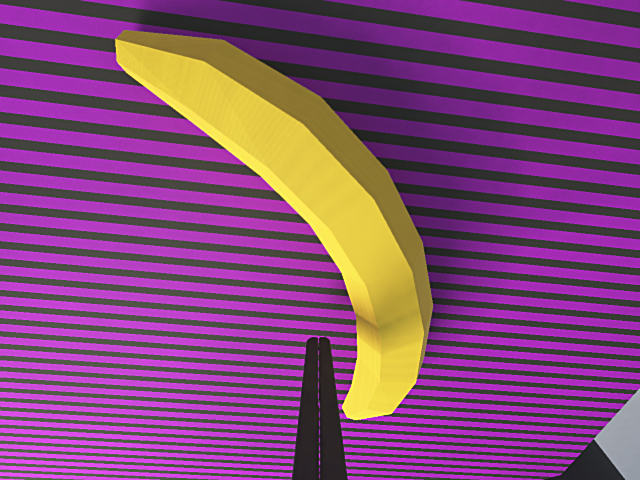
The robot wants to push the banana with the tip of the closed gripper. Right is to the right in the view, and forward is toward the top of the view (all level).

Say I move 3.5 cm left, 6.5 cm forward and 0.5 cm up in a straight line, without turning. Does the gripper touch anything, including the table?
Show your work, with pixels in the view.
Path of the gripper's tip: [318, 343] to [207, 205]
Height above the table: 1.5 cm to 1.9 cm
Nothing is in the way.
Answer: No.
